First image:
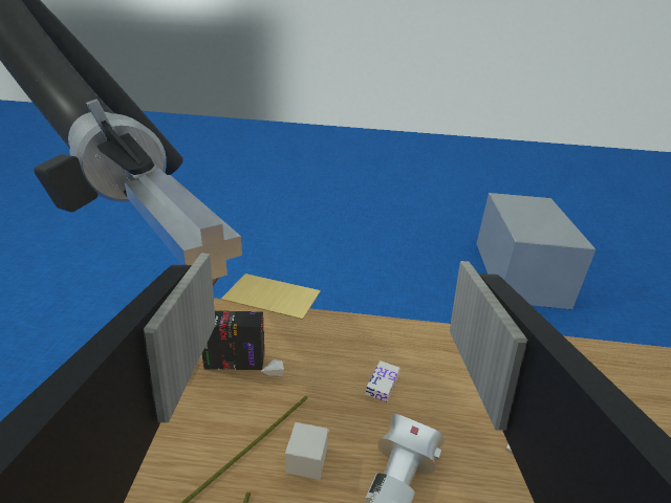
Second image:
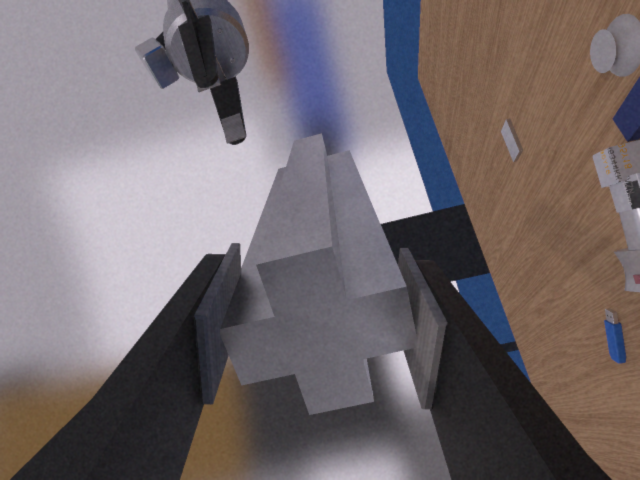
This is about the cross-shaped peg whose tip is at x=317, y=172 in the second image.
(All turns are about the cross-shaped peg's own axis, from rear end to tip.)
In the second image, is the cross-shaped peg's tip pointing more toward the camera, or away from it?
away
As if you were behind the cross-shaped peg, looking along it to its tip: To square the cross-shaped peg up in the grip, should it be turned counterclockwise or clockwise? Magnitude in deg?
clockwise, 17 degrees
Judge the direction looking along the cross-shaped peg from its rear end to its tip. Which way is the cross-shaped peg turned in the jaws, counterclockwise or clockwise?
counterclockwise
